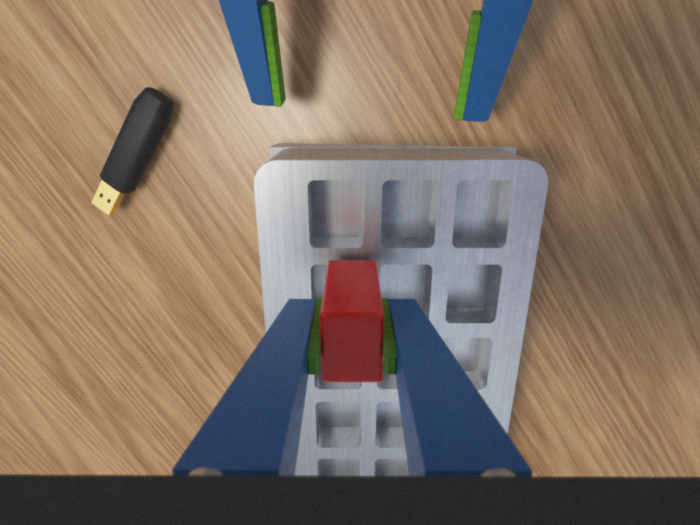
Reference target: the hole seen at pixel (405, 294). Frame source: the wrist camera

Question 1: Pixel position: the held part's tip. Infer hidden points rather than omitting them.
(352, 288)
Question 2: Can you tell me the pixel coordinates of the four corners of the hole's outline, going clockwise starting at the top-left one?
(380, 264), (433, 264), (428, 323), (378, 323)
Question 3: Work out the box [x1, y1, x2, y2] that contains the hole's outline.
[378, 264, 433, 323]
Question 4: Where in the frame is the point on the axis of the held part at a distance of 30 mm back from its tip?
(352, 341)
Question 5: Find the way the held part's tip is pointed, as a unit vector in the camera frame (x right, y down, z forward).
[0.00, -0.36, 0.93]
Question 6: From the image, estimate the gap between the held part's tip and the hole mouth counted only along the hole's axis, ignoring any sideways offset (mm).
4.8 mm
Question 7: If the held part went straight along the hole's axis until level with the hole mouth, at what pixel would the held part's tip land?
(352, 281)
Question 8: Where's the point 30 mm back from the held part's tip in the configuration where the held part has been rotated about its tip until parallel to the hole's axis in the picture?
(352, 342)
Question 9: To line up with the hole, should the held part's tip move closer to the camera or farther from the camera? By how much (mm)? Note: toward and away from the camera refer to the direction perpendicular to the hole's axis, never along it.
farther, 6.8 mm
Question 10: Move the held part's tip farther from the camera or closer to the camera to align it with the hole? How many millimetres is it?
farther, 6.8 mm
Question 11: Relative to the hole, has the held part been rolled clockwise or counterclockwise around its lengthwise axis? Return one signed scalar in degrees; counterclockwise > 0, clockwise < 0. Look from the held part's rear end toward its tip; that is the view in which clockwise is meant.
0
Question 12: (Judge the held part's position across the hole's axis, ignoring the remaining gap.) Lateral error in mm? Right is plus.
-15.5 mm
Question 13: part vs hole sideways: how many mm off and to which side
15.5 mm, left
